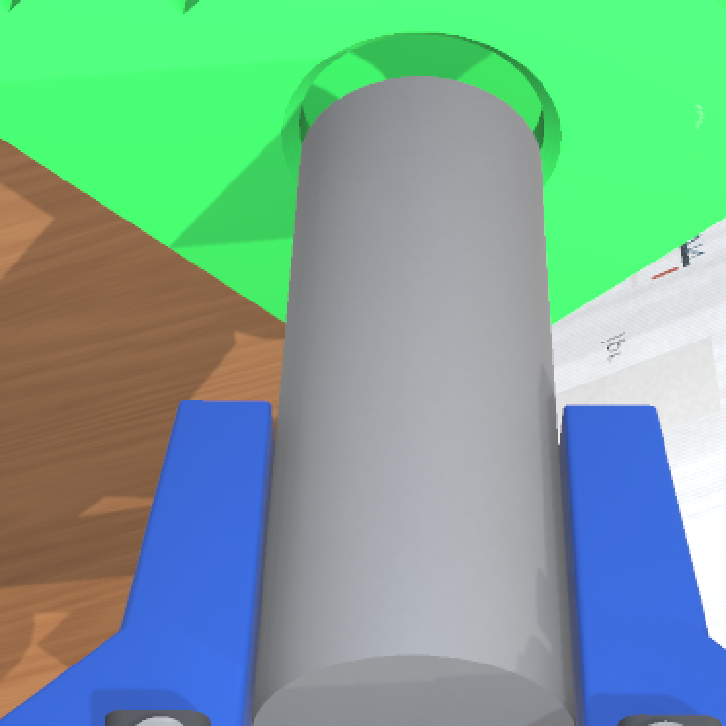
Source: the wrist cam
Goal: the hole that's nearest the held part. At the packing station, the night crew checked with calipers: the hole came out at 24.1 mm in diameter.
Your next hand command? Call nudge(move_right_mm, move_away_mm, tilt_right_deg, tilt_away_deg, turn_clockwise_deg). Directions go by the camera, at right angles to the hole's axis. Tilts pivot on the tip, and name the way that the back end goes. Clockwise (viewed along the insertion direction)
nudge(0.1, -0.2, 0, 0, 0)
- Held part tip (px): (420, 168)
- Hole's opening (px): (421, 141)
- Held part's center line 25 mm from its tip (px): (418, 369)
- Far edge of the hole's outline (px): (419, 228)
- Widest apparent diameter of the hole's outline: 247 px
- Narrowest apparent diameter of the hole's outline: 182 px
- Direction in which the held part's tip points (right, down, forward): [0.00, -0.70, 0.72]
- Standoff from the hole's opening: 3.6 mm
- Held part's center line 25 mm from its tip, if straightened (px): (416, 368)
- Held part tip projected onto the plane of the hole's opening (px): (420, 143)
